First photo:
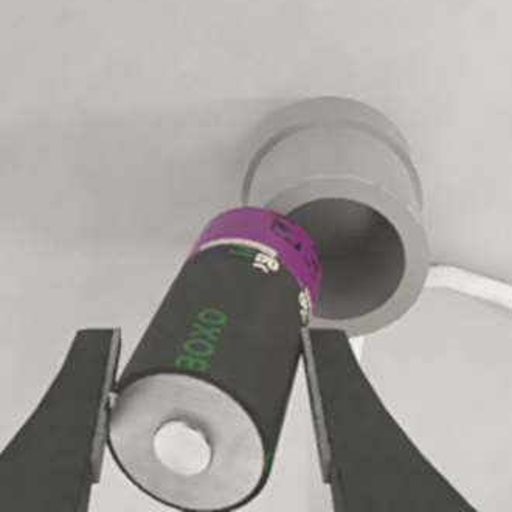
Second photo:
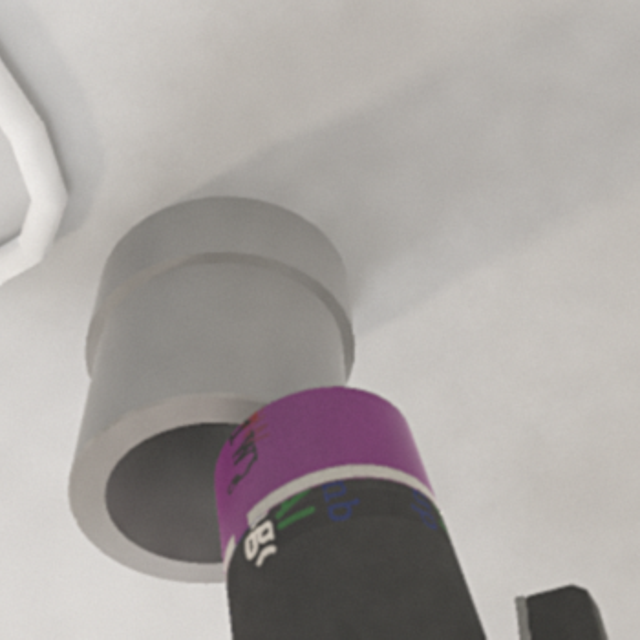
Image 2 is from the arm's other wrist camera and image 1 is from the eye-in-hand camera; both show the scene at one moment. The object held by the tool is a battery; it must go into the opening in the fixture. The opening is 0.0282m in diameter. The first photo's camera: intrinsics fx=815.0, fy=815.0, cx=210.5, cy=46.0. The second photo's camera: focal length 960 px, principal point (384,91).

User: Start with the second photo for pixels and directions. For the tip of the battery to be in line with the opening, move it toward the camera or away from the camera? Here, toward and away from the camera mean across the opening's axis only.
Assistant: away
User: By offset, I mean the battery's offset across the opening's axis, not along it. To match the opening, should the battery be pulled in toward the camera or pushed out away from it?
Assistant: Pushed out
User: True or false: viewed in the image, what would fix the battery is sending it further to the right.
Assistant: False
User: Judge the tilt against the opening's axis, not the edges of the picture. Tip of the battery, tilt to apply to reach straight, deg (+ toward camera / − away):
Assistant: 4°
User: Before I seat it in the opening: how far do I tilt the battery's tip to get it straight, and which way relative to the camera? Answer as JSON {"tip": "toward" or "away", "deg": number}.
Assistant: {"tip": "toward", "deg": 4}
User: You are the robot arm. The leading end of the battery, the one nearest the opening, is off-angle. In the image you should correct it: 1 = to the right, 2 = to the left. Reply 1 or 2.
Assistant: 1
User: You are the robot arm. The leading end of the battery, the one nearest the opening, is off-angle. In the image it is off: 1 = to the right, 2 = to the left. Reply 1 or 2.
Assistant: 2
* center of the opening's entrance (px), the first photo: (335,260)
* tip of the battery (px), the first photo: (257,263)
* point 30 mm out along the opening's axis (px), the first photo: (341,356)
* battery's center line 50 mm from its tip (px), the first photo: (184,443)
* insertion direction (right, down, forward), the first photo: [0.11, -0.29, 0.95]
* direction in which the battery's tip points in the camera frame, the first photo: [0.26, -0.28, 0.92]
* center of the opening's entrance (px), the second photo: (213,496)
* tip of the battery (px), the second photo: (315,463)
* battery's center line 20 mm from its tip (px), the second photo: (347,599)
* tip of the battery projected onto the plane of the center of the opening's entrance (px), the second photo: (315,450)
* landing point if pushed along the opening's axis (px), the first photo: (257,258)
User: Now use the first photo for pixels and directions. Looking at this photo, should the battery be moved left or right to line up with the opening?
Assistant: It should be moved right.
